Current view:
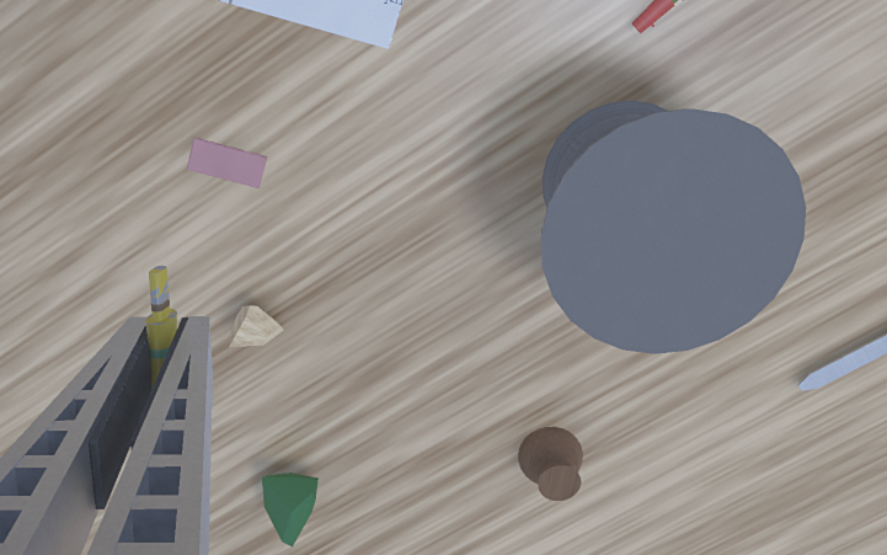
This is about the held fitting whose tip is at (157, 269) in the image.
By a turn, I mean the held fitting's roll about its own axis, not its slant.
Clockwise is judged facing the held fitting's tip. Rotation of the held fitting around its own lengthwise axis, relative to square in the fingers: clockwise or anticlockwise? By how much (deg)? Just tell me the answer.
19° clockwise
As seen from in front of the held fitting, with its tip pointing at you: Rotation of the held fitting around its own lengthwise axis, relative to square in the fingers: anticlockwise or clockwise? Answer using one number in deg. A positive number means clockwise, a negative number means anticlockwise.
19
